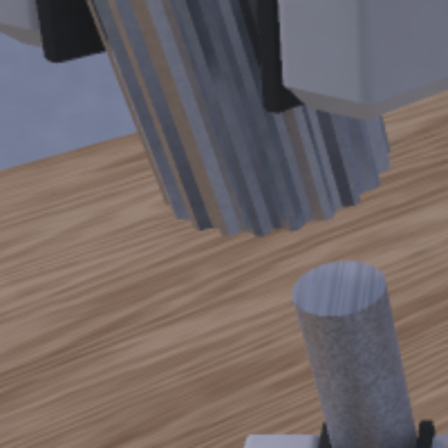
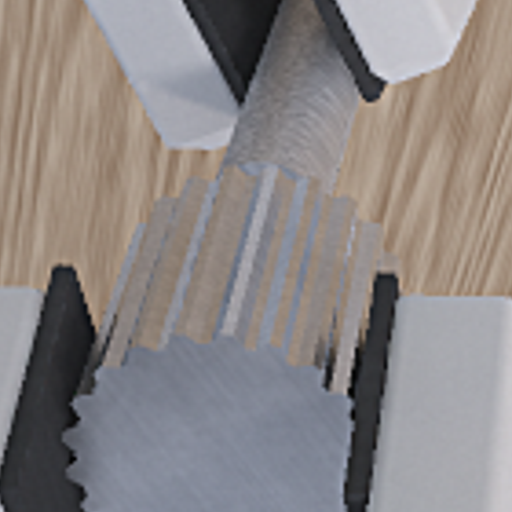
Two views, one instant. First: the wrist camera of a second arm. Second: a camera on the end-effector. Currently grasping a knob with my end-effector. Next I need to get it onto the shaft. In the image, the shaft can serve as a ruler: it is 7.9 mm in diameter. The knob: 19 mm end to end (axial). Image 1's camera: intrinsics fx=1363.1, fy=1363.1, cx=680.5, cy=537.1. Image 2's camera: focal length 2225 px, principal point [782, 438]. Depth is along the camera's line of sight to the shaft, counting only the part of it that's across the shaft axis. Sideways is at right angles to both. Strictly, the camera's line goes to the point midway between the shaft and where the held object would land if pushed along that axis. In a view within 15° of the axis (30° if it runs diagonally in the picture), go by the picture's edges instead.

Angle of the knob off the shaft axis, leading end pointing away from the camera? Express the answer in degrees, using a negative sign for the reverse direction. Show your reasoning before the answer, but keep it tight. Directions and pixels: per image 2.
Leading end at [266, 287]
10 mm back along its center line: [244, 373]
If it were straight, that would be at [238, 377]
The difference has a component of 5.4 px closer to the camera
At about 13.04 px/mm, that's 5.4 / 13.04 = 0.4 mm
Its tail end leans asin(0.4 / 10) = 2° that way, so its leading end points farther from the camera
Final answer: 2
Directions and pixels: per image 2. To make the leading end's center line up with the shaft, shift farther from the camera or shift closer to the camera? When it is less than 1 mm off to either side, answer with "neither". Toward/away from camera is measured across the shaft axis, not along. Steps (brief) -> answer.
Image 2: leading end at [266, 287], shaft at [266, 212]
Image 1: leading end at [278, 171], shaft at [339, 287]
Let g be the gap along the axis, d the offset away from image 2's camera, and s the offset to the right in image 2
s ≈ 1.5 mm
In image 2 it looks 4.6 mm out along the axis: 0.55 g + 0.84 d - 0.01 s = 4.6
In image 1 it looks 9.6 mm out along the axis: 0.82 g + 0.27 d + 0.5 s = 9.6
Solving: g = 11.5 mm, d = -2.0 mm
Final answer: Farther
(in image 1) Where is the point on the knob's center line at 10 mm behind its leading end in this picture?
[241, 52]
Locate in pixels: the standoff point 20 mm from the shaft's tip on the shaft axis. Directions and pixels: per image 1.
[287, 66]
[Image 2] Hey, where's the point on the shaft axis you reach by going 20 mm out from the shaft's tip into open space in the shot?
[210, 380]
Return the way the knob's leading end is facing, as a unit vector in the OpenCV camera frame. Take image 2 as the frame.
[-0.05, -0.58, 0.81]
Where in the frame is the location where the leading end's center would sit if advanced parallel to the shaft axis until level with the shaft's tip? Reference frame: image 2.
[295, 195]
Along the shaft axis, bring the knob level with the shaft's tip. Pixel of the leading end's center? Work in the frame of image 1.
[308, 291]
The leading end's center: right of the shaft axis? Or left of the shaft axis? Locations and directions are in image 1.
Left
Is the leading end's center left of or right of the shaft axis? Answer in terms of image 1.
Left
